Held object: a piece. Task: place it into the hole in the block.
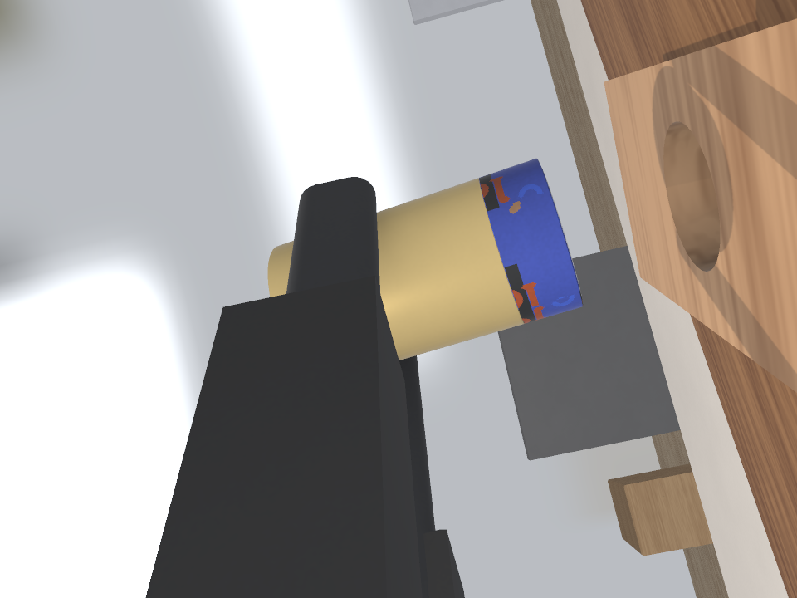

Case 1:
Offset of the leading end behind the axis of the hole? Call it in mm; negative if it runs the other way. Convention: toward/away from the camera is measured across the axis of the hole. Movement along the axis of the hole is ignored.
-12.4
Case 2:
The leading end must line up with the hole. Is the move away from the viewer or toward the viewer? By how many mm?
away, 12.4 mm
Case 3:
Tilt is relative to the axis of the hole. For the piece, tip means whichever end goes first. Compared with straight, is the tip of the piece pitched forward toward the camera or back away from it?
The tip is pitched forward toward the camera.
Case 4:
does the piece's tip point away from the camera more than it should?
no
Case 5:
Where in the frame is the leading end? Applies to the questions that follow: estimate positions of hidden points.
(560, 232)
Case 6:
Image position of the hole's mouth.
(689, 197)
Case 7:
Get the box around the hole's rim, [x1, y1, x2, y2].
[663, 122, 720, 271]
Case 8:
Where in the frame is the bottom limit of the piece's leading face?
(583, 305)
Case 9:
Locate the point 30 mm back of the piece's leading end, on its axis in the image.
(427, 274)
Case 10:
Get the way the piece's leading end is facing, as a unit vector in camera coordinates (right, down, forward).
[0.94, -0.29, -0.20]
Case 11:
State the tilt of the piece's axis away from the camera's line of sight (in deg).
87.6°
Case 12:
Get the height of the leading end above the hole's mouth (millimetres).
30.9 mm
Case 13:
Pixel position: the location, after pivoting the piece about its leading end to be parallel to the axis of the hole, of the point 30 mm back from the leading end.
(423, 264)
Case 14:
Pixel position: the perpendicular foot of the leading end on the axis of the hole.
(553, 230)
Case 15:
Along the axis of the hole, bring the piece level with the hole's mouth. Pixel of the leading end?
(708, 197)
